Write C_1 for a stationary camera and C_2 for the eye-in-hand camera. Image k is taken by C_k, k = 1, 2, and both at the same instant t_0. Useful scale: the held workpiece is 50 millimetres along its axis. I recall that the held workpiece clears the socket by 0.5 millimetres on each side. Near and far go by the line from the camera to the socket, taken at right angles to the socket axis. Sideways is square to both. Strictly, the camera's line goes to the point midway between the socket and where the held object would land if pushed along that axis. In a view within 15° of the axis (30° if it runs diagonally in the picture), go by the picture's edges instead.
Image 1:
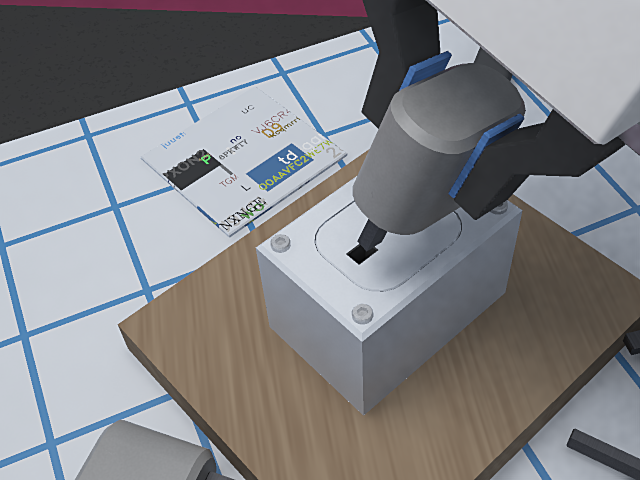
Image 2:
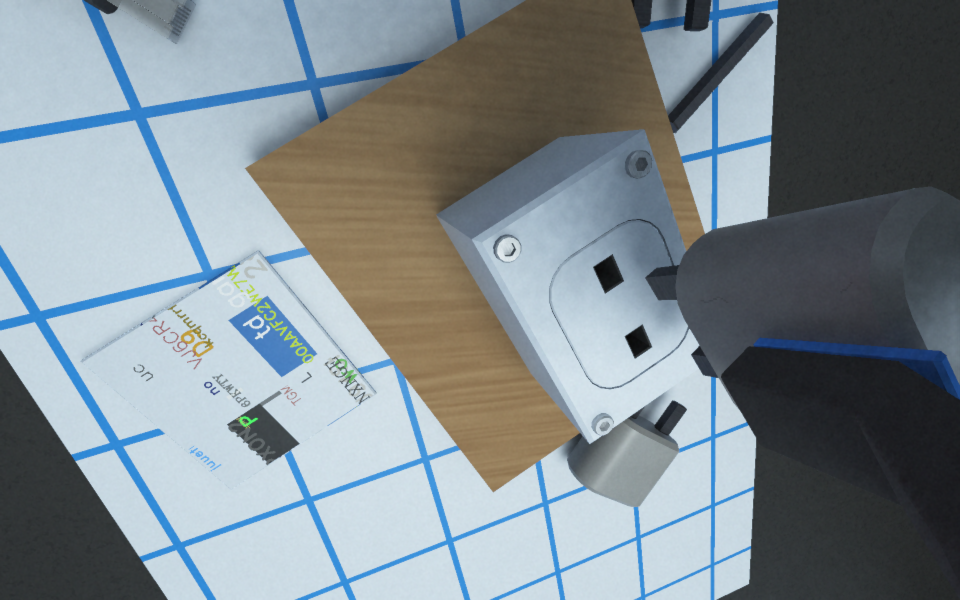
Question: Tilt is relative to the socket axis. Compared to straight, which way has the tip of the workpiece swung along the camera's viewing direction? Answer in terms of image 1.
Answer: Toward the camera
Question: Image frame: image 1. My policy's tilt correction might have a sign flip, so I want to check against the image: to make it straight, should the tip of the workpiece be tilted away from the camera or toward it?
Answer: The tip should be tilted away from the camera.
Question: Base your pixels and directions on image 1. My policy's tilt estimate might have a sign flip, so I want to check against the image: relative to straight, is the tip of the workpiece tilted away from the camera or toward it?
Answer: The tip is tilted toward the camera.
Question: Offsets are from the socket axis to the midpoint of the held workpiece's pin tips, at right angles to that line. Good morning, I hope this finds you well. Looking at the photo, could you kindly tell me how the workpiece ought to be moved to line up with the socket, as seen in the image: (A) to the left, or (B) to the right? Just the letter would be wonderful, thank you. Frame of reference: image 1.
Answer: A
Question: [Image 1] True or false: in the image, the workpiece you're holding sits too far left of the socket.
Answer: False
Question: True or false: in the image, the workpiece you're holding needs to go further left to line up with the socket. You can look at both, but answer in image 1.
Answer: True
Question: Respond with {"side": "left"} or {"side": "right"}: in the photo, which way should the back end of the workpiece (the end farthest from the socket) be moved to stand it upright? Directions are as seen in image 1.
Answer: {"side": "left"}
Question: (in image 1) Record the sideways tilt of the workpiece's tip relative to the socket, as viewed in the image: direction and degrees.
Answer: Left, 18°
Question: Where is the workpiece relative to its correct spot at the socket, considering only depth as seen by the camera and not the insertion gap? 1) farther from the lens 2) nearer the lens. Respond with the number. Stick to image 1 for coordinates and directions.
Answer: 2
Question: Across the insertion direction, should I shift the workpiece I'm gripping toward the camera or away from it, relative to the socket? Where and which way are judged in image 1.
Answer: I should shift it away from the camera.
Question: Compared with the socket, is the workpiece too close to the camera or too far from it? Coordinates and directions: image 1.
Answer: Too close
